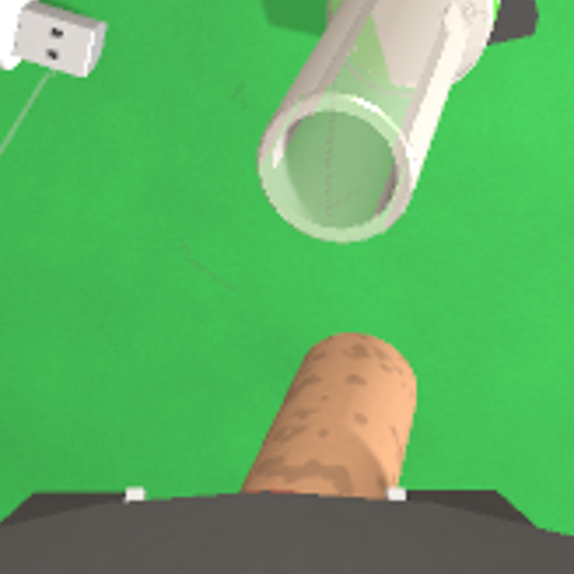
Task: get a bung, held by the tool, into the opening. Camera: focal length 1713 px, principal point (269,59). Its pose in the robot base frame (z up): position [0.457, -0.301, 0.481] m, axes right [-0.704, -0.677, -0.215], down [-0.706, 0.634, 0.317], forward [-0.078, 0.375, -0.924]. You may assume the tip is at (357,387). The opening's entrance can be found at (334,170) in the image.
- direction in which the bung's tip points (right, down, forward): [0.22, -0.32, 0.92]
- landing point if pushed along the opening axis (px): (397,269)
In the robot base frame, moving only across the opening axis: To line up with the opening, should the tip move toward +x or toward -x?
+x
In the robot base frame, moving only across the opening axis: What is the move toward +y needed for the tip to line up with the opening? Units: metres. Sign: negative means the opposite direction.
-0.0029
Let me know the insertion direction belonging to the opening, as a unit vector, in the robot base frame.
[0.00, 0.00, -1.00]
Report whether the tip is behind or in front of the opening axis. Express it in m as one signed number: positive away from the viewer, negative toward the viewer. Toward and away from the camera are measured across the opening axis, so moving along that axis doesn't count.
0.0078
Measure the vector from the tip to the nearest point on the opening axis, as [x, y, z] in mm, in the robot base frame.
[12.2, -2.9, 0.0]
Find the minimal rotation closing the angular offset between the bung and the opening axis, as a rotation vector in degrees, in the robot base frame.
[0, 0, 0]
